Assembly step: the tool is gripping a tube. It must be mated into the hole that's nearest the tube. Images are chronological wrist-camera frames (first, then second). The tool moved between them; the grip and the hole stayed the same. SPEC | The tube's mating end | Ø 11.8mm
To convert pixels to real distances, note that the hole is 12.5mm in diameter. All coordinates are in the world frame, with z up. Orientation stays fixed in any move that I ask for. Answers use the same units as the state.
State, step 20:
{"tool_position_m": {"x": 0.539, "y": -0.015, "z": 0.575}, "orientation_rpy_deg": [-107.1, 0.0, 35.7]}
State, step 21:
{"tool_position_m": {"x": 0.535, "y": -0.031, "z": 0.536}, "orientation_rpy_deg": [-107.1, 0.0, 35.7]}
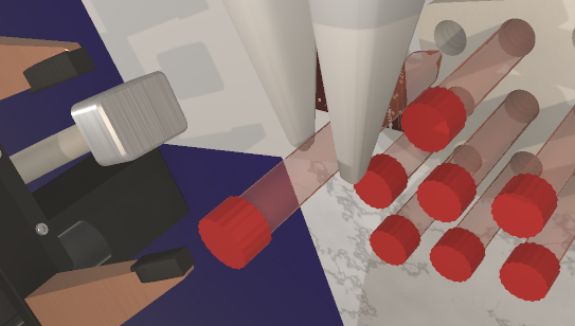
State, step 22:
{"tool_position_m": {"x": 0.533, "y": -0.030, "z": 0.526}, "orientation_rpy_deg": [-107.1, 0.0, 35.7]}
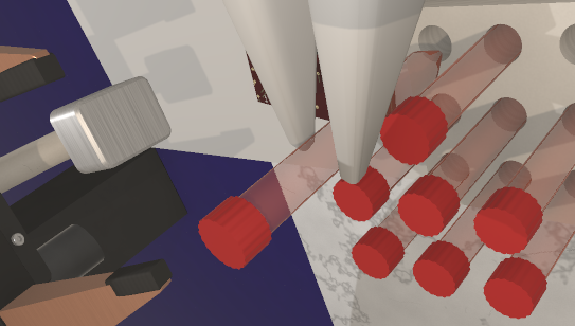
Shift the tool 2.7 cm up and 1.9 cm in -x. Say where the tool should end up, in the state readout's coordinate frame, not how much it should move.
{"x": 0.514, "y": -0.030, "z": 0.553}
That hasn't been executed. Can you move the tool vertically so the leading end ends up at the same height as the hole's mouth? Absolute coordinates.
{"x": 0.533, "y": -0.030, "z": 0.525}
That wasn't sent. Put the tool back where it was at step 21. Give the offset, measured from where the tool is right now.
{"x": 0.002, "y": -0.001, "z": 0.010}
